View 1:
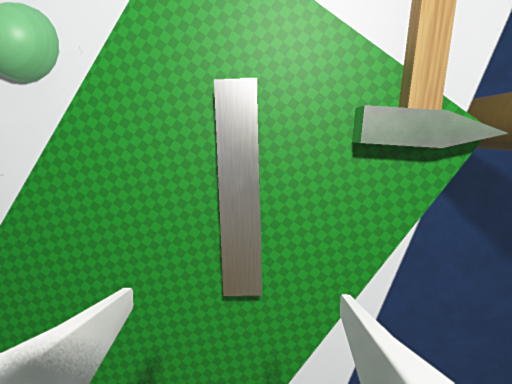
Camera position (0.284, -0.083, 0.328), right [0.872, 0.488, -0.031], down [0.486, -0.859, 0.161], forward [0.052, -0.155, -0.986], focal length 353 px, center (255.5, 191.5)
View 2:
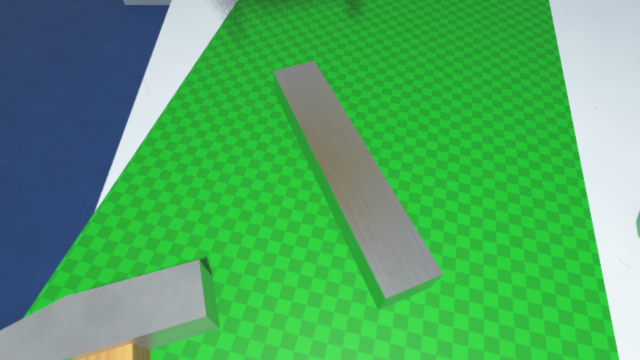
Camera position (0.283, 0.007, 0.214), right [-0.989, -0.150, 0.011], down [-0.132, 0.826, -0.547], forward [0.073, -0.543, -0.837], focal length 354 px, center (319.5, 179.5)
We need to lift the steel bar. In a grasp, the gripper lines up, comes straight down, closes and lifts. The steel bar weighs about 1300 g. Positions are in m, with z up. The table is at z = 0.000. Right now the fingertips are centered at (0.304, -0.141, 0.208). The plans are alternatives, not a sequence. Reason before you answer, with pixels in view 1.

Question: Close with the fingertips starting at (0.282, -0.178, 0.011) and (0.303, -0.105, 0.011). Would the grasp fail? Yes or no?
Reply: Open fingertips: (214, 223) and (273, 166)
Their height above the table: 0.011 m
Way in: clear.
The fingers overlap it by 0.014 m from their tips.
They meet a corner or a slope.
That's too steep for friction to hold.
Answer: Yes

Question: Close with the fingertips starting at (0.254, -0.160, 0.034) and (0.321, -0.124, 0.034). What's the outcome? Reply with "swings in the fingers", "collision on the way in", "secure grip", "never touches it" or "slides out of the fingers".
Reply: Open fingertips: (192, 197) and (281, 199)
Their height above the table: 0.034 m
Way in: clear.
Between the pads: nothing. They close 0.008 m short of it.
Answer: never touches it
